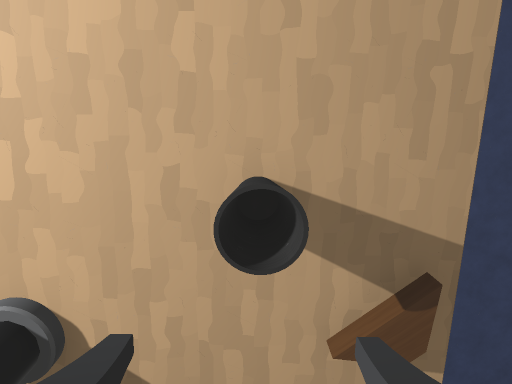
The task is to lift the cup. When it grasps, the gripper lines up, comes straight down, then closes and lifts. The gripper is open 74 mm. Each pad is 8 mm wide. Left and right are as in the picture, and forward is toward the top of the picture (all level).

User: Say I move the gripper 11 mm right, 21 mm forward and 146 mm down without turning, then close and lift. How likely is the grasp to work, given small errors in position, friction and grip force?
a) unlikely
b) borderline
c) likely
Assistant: b

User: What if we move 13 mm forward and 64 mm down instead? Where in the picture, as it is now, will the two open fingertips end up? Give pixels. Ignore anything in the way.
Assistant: (175, 240) and (318, 242)

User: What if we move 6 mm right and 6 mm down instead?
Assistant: (155, 332) and (366, 334)

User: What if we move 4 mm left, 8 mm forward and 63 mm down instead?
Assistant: (167, 250) and (310, 252)

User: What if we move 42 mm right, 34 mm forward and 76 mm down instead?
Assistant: (256, 195) and (391, 198)

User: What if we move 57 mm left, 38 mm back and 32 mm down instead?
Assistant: (36, 374) and (203, 375)
